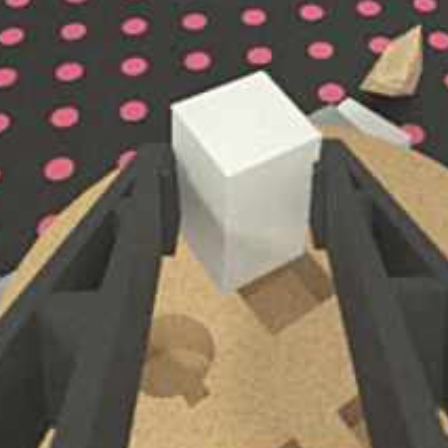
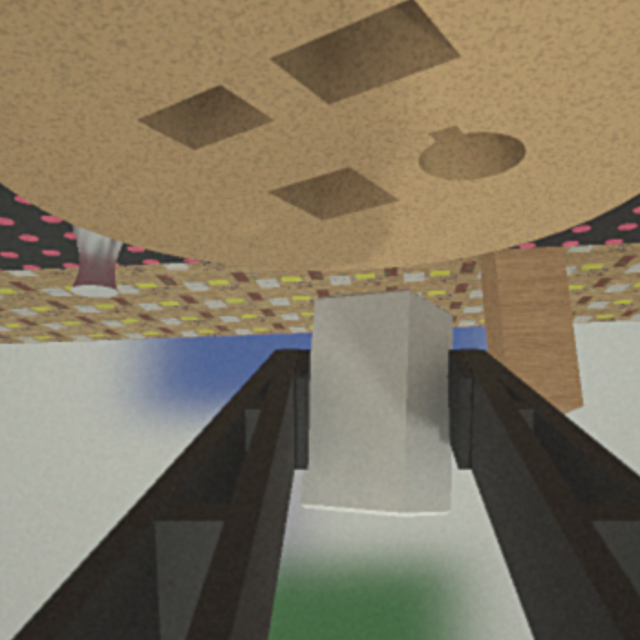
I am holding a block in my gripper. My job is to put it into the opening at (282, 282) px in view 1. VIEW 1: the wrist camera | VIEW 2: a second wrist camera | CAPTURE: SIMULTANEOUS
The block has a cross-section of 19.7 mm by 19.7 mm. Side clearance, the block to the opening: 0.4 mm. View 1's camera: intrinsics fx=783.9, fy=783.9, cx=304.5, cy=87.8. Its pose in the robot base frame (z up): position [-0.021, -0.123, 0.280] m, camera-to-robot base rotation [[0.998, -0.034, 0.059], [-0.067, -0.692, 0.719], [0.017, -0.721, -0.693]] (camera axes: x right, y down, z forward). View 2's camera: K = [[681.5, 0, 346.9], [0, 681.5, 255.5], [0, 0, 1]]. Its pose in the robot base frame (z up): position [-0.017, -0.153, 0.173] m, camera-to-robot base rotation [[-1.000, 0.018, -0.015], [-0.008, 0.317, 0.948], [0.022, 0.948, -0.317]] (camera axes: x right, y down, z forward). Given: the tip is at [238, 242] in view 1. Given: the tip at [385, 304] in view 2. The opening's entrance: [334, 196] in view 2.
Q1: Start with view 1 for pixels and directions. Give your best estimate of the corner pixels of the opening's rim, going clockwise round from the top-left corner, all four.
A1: [223, 274], [291, 233], [342, 290], [272, 337]
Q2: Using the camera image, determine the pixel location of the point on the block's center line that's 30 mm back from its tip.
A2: [244, 145]
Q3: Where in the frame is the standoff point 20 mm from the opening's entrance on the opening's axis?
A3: [282, 232]
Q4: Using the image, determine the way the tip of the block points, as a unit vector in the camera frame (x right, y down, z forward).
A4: [-0.09, 0.73, 0.68]
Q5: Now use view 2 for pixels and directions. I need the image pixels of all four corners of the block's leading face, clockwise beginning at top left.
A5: [319, 296], [408, 288], [448, 312], [367, 318]
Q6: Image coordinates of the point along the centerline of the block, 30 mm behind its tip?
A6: [379, 467]
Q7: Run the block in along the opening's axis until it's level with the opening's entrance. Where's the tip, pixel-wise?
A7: [380, 184]
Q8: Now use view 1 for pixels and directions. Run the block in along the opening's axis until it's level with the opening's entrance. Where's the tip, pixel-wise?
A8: [243, 305]
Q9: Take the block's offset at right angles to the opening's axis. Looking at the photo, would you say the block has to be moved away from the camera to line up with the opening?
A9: Yes
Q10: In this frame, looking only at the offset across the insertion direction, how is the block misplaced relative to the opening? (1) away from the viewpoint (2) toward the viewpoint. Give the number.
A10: 2
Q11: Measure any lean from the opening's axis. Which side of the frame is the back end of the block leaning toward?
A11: Right
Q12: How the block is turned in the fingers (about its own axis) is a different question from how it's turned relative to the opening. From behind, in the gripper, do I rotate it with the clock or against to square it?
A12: with
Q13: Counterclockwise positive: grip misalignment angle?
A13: +31°
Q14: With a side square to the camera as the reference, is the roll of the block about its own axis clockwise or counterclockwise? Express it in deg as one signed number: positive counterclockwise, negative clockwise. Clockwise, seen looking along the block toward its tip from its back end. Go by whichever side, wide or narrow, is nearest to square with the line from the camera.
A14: 34
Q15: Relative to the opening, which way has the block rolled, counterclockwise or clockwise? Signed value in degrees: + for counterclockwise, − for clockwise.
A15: -2
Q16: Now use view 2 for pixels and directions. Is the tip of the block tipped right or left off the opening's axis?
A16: Right
